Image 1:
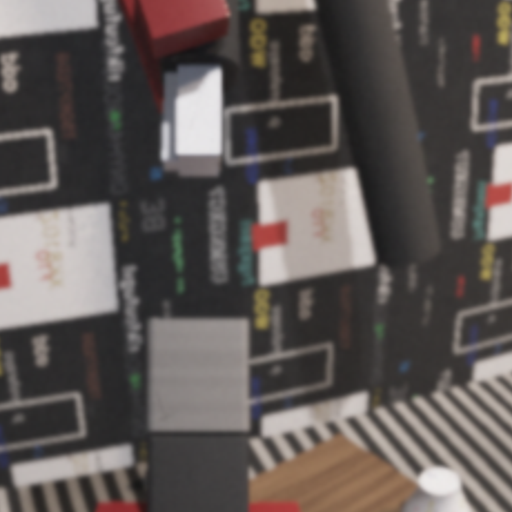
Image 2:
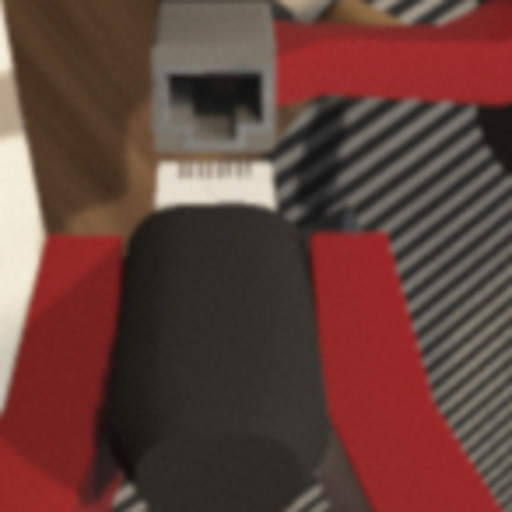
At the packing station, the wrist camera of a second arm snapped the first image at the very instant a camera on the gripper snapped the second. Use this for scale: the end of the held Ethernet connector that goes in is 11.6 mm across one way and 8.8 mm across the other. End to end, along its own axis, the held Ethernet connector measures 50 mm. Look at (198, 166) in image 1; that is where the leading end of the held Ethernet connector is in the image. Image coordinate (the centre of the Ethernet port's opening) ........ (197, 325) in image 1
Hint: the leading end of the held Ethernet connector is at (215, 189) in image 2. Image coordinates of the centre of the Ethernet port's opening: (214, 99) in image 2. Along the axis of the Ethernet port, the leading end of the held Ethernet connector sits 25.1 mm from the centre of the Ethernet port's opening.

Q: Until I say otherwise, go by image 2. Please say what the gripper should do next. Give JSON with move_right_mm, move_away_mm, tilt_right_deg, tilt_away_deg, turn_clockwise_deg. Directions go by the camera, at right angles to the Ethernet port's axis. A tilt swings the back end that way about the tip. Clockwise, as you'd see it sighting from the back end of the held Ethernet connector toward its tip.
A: {"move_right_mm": 0.0, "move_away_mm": 0.0, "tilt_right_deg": 0, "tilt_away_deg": 0, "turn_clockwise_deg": 0}
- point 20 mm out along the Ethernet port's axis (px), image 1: (198, 197)
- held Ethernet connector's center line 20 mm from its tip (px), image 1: (199, 50)
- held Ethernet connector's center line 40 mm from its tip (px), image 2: (218, 406)
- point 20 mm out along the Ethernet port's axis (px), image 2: (214, 169)
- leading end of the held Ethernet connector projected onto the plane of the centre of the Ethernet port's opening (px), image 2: (214, 99)
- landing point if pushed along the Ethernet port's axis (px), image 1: (197, 325)
